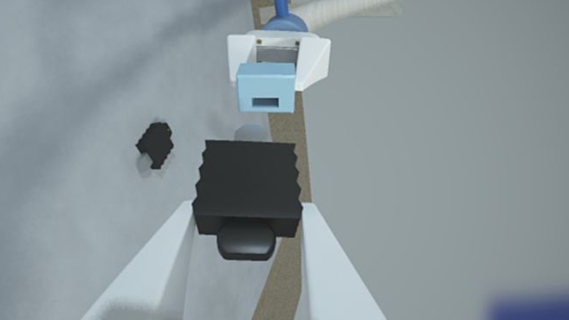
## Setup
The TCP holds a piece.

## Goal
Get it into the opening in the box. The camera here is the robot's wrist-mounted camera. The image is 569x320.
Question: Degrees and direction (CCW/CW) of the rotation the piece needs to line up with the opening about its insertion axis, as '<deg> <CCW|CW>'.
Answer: 5 CCW
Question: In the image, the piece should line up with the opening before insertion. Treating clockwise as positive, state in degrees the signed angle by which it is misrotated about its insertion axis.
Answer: +5°
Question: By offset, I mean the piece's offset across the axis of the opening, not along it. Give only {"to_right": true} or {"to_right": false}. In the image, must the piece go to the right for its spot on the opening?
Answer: {"to_right": true}
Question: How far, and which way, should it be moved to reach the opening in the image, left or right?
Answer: 6.3 mm right
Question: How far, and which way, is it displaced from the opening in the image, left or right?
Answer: 6.3 mm left
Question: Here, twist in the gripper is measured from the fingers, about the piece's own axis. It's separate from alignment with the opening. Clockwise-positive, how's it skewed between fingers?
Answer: +5°
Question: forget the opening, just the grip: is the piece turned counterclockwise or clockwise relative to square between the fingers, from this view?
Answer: clockwise
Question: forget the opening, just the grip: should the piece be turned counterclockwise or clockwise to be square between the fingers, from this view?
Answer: counterclockwise
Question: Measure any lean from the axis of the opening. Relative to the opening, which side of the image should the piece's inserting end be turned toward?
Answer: Right
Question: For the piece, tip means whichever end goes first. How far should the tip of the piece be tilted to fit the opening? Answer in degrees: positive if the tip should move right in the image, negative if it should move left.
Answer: +4°
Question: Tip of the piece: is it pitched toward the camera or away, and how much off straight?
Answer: Toward, 4°
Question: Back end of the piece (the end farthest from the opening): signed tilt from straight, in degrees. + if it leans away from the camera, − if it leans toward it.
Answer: 4°
